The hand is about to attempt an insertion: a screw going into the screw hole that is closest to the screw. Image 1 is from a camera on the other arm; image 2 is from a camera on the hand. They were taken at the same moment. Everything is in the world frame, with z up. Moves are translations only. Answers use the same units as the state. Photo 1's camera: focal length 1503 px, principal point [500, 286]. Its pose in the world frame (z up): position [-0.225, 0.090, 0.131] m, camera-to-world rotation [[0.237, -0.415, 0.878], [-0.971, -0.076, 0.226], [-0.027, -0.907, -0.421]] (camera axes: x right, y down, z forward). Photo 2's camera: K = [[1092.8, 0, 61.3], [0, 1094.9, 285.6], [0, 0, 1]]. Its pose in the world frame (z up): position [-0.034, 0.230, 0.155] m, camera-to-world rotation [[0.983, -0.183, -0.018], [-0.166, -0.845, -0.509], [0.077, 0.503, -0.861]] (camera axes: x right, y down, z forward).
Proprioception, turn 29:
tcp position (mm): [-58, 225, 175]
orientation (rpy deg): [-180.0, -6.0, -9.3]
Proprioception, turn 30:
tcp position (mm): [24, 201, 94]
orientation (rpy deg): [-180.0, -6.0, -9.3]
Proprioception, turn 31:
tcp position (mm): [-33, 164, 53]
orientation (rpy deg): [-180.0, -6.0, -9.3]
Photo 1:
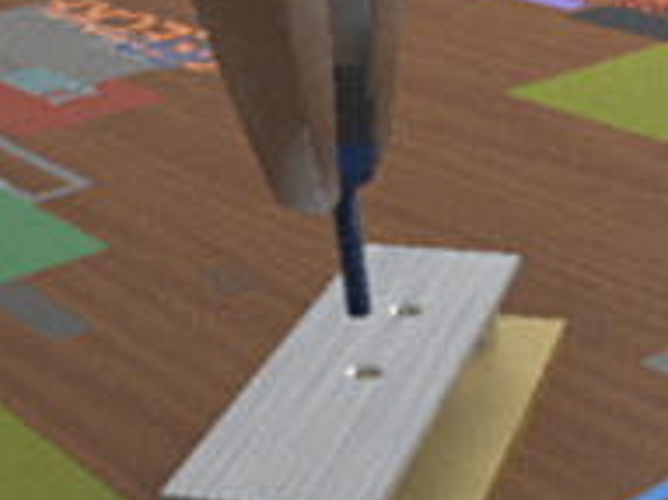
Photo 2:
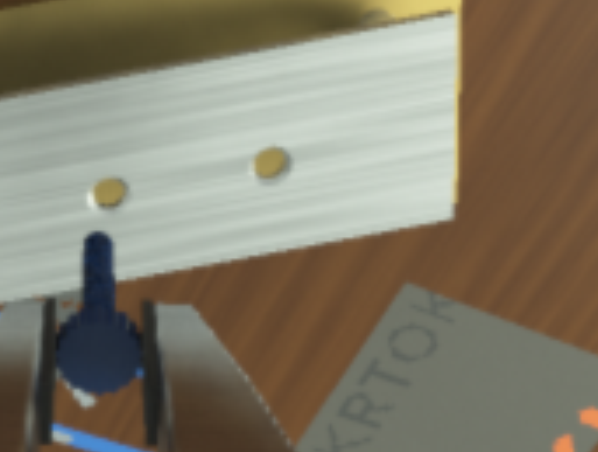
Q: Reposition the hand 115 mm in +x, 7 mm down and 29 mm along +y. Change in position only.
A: [115, 29, -7]
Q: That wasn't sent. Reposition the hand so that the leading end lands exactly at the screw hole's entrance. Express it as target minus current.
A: [3, 1, -12]
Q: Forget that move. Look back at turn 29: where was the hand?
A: [-58, 225, 175]
